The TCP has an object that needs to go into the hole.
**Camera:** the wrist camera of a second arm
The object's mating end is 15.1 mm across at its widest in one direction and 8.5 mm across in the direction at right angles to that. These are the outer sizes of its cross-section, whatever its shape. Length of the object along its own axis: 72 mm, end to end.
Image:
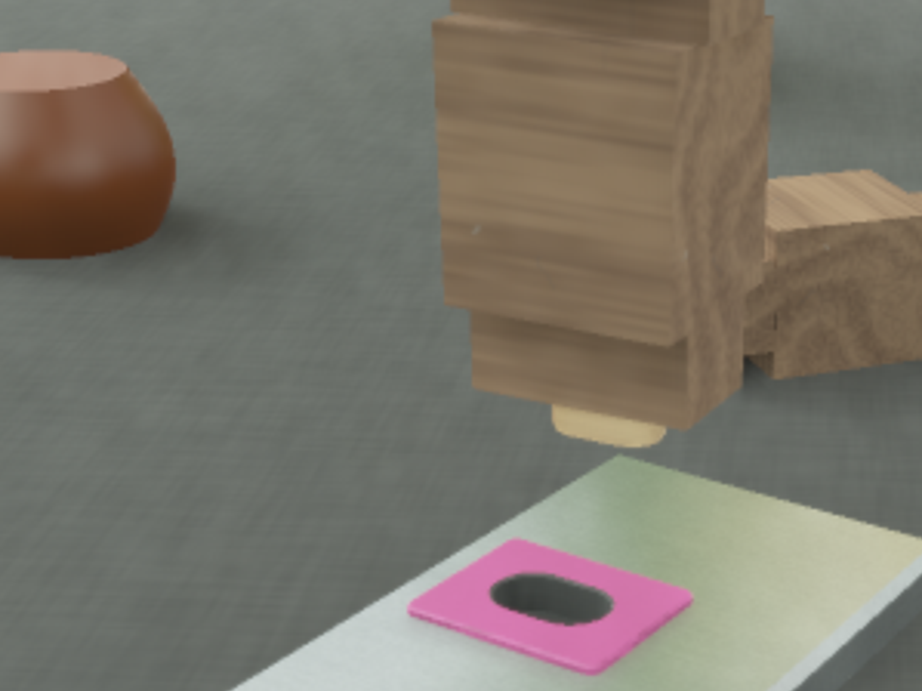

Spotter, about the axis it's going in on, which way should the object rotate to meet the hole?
Clockwise

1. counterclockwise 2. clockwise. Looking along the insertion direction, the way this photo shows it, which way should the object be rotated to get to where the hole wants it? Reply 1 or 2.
2

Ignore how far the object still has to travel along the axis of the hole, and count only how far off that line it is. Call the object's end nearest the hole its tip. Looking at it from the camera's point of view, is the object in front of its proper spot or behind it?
behind

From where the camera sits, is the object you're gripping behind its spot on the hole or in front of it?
Behind

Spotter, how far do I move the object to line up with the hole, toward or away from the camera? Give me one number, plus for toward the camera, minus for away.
+1.8 mm

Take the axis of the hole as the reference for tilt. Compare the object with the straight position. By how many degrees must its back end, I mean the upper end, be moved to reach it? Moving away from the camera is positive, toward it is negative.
-2°

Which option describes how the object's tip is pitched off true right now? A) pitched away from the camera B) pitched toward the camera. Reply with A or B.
B

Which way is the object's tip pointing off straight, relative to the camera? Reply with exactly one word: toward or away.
toward

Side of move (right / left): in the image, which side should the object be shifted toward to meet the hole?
Left
